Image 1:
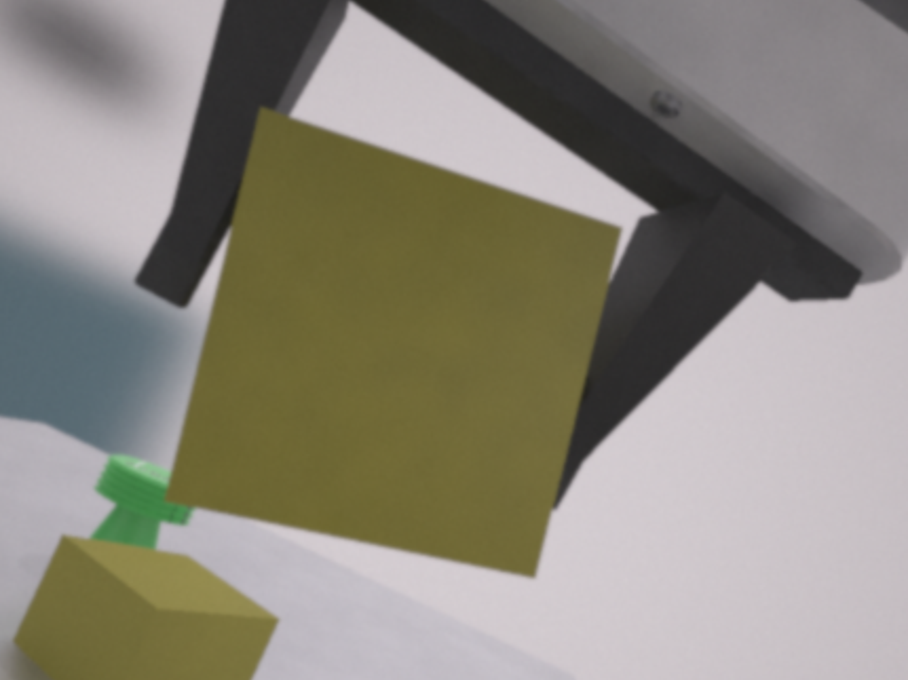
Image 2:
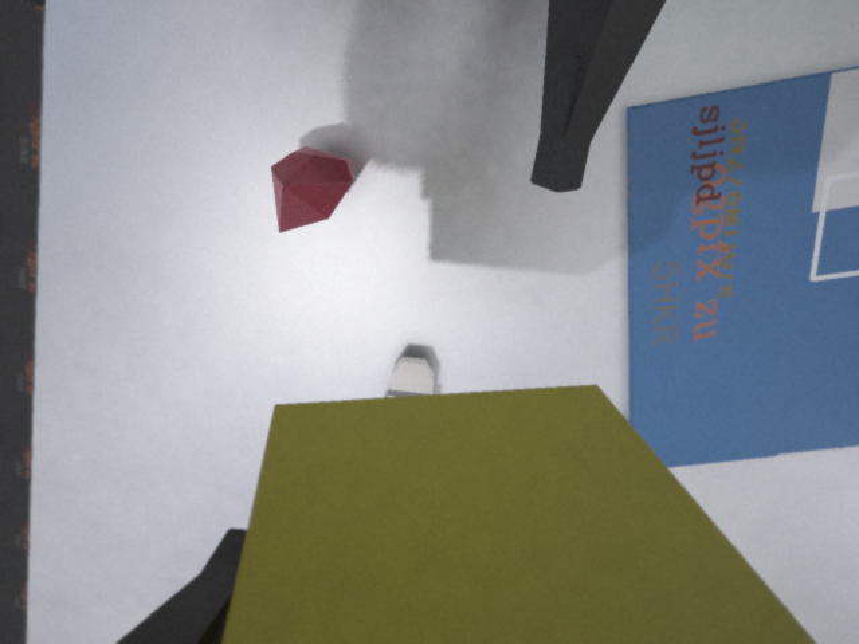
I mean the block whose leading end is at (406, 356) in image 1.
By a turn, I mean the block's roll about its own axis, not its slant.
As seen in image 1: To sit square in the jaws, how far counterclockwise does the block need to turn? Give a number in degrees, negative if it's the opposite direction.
-14

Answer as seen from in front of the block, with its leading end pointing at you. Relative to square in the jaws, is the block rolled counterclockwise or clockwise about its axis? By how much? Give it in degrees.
counterclockwise, 14°

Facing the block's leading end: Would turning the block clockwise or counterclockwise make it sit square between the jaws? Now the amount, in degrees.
clockwise, 14°

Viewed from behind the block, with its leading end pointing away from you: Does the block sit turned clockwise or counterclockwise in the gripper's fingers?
clockwise
